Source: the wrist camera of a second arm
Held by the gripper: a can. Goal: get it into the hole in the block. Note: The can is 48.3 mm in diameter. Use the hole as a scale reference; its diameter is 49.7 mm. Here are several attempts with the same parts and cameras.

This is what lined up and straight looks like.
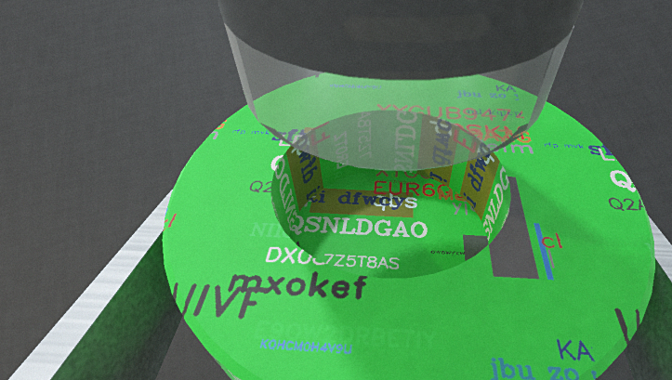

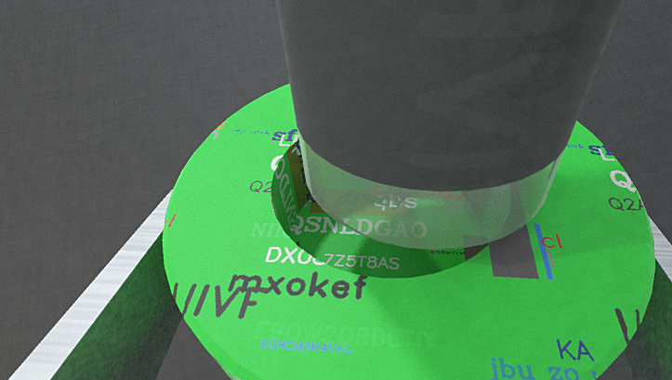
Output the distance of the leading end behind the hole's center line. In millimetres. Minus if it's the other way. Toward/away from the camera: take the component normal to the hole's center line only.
1
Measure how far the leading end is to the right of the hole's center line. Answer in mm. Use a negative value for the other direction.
7
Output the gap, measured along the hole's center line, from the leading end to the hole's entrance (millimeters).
2 mm

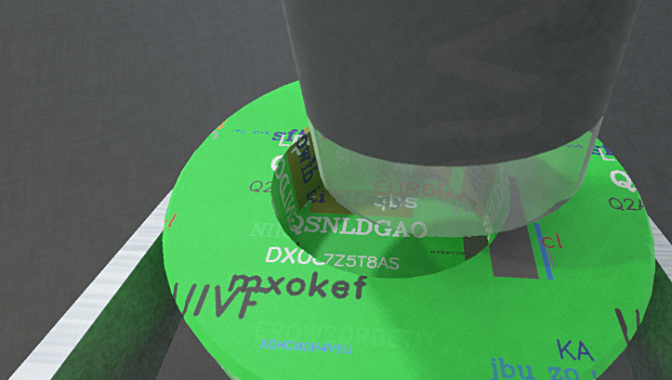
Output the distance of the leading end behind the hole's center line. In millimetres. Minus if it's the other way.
-1
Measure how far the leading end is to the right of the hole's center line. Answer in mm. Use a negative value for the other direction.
11
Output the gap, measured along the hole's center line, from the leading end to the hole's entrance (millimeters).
8 mm

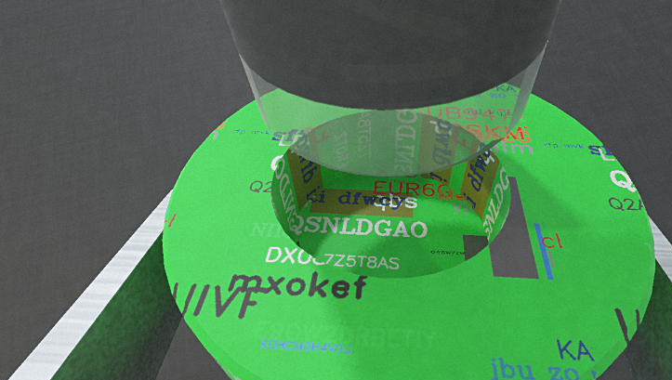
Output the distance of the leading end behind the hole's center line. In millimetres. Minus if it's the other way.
6
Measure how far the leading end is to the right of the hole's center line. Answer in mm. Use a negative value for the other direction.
0
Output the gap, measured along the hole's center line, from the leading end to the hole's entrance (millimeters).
18 mm

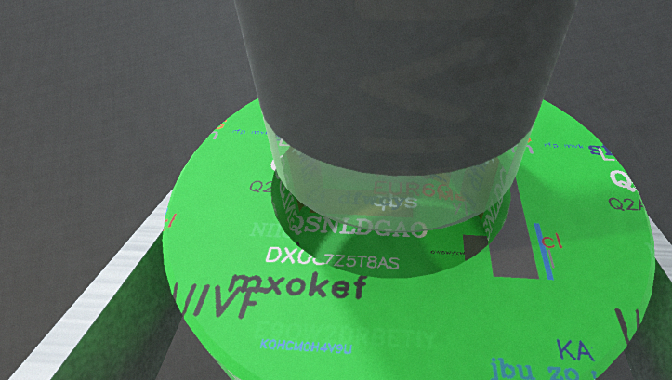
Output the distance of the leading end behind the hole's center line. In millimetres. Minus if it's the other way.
3
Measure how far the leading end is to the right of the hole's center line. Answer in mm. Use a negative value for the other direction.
1
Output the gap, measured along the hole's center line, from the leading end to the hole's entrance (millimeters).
6 mm

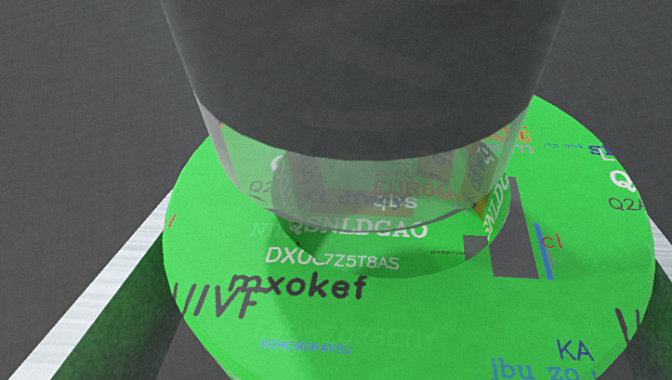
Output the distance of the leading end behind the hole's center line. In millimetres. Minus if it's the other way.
-5
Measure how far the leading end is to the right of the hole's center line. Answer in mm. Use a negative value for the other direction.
-5
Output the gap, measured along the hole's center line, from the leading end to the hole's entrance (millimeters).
16 mm

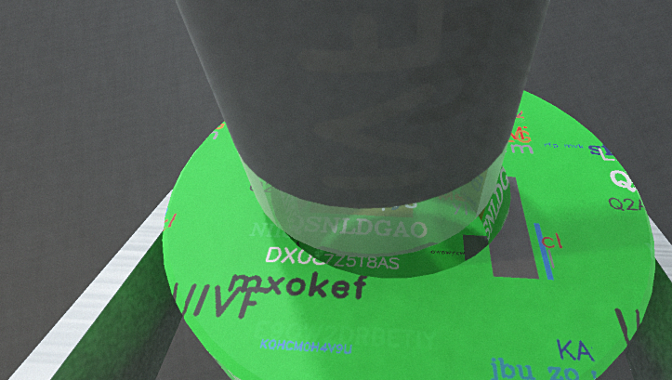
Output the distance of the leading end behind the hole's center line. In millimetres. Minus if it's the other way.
0
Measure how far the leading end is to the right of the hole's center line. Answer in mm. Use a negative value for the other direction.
-3
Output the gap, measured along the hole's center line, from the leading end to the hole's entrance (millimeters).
4 mm

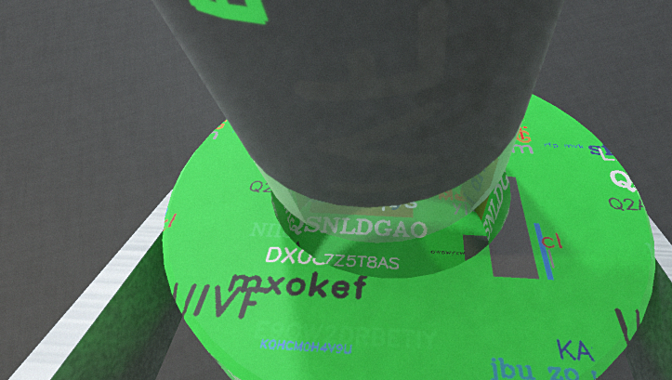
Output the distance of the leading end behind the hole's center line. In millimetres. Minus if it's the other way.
2
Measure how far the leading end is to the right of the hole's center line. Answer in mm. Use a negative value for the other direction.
-2
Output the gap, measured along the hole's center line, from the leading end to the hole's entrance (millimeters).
9 mm
